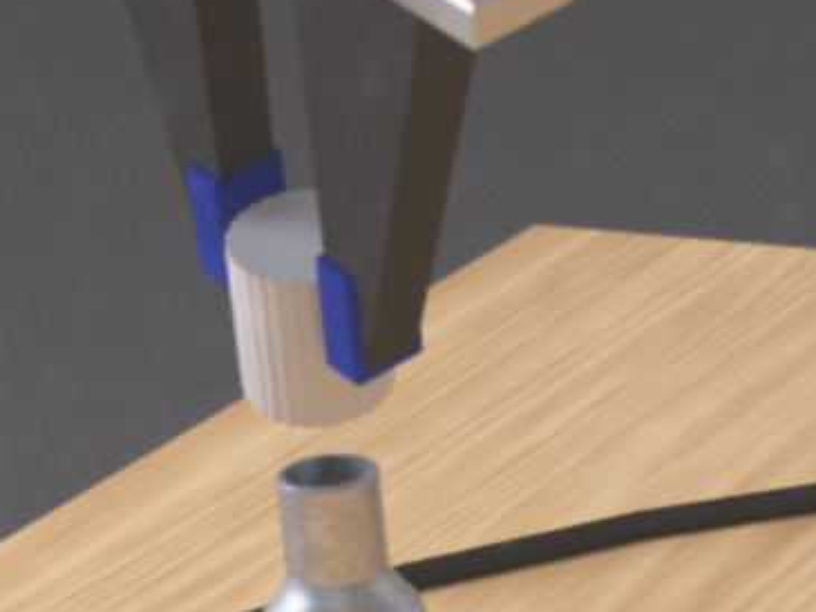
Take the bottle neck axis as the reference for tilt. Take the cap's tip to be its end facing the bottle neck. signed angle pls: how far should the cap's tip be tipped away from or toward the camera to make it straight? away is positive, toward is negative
-19.8°
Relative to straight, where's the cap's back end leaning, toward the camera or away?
It's leaning toward the camera.
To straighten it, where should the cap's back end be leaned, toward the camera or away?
It should be leaned away from the camera.
